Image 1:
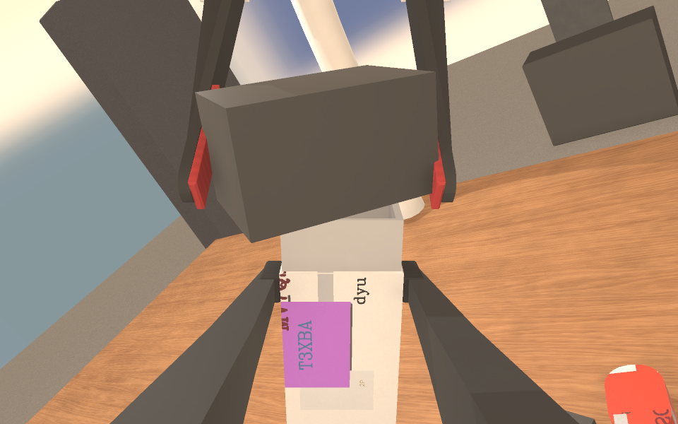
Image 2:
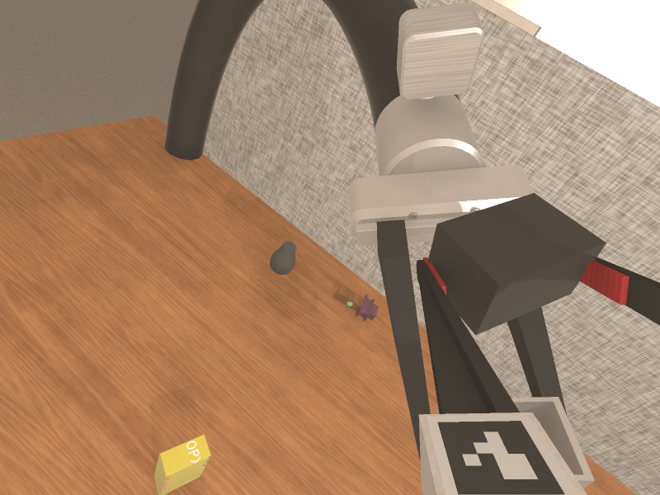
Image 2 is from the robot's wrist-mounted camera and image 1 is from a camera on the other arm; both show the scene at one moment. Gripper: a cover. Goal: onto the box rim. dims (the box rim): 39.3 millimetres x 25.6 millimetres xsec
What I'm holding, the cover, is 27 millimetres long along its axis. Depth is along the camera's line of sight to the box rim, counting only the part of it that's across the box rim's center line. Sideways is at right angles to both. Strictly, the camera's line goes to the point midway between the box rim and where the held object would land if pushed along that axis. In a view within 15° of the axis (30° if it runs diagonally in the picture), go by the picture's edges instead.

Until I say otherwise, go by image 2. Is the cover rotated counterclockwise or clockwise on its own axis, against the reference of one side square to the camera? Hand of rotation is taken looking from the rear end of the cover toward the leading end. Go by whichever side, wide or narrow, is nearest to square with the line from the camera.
clockwise

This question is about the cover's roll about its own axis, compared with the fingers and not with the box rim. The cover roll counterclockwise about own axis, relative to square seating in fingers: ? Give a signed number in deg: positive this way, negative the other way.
+25.0

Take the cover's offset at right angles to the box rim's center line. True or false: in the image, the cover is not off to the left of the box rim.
False

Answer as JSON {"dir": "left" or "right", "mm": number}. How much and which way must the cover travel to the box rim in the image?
{"dir": "right", "mm": 22.7}

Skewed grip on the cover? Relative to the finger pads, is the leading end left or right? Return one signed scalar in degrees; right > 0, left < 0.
-6.0

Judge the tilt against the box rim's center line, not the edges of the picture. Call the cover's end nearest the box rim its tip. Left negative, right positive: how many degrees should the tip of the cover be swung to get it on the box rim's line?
5.1°

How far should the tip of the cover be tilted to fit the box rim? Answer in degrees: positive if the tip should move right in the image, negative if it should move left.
+5.1°

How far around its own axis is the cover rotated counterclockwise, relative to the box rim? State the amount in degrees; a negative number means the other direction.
+25.0

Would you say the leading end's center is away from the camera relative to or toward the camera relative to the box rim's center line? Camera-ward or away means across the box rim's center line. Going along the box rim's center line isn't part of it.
away

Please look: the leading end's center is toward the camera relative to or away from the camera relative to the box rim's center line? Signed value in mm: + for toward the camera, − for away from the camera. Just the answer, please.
-42.6

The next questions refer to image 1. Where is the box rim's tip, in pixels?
[341, 205]

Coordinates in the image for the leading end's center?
[323, 196]

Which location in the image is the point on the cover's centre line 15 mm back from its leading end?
[315, 134]

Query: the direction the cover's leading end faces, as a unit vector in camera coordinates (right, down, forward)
[0.10, 0.92, 0.37]

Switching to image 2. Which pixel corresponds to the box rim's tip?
[512, 436]

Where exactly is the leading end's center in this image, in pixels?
[495, 284]

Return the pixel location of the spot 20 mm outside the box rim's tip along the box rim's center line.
[527, 411]

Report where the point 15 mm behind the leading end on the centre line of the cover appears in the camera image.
[507, 257]

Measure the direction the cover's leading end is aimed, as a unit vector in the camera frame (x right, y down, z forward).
[0.01, 0.72, 0.69]

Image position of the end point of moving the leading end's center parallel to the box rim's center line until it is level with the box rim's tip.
[485, 316]

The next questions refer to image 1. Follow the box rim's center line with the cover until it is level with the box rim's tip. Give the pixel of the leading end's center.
[324, 274]

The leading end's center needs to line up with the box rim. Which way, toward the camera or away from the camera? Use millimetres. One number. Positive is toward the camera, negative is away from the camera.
-48.0

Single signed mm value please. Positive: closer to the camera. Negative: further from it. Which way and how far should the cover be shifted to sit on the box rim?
-48.0
